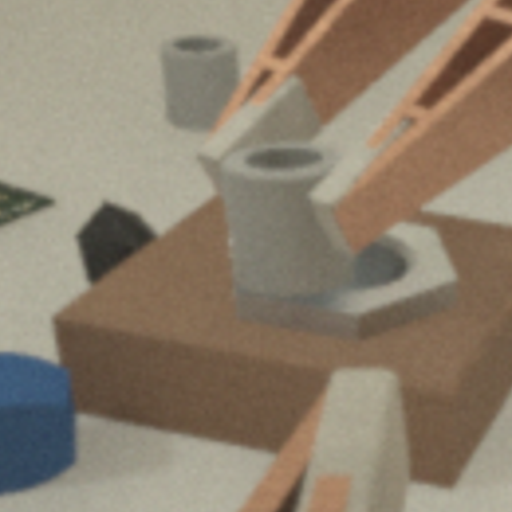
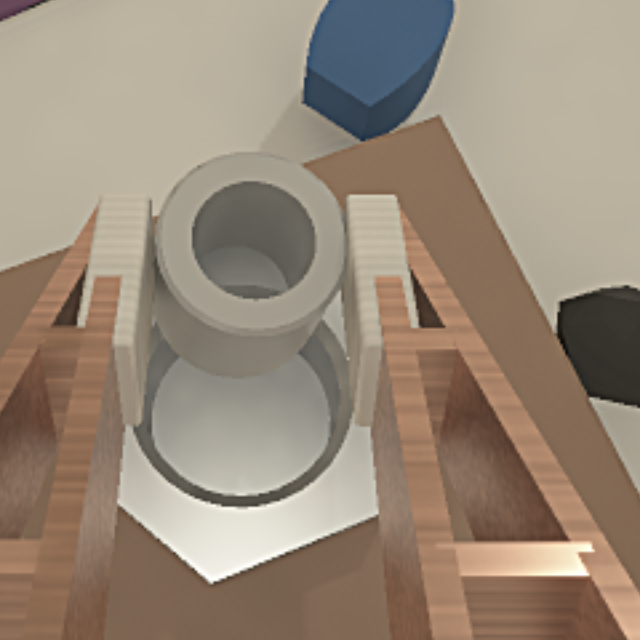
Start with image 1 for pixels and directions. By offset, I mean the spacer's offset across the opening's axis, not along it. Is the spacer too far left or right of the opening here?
left
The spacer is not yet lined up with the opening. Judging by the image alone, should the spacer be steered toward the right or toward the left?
Toward the right
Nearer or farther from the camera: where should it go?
farther
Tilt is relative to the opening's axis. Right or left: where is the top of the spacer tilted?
left
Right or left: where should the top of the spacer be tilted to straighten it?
right
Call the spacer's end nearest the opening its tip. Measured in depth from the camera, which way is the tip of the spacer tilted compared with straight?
Toward the camera
